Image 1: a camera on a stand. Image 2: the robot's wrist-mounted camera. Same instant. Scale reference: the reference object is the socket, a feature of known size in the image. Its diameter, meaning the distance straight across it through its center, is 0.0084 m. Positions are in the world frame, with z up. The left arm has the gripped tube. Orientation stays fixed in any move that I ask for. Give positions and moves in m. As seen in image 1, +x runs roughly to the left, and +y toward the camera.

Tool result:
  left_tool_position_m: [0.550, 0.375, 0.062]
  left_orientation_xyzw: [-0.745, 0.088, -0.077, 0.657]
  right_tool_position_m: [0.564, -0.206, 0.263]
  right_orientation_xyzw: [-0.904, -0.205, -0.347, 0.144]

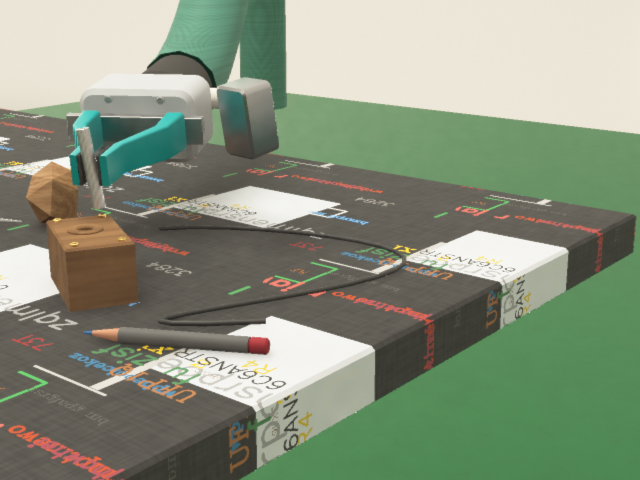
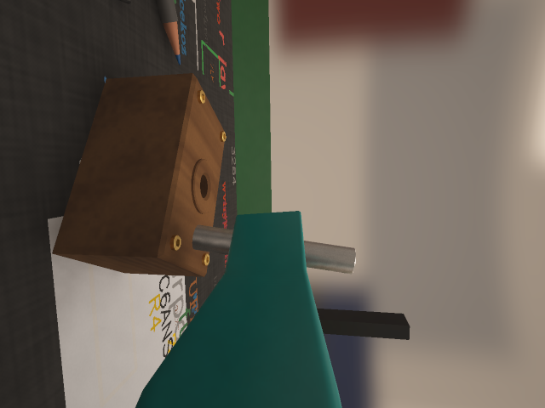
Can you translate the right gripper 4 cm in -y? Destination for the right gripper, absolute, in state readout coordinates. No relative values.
[0.564, -0.246, 0.263]
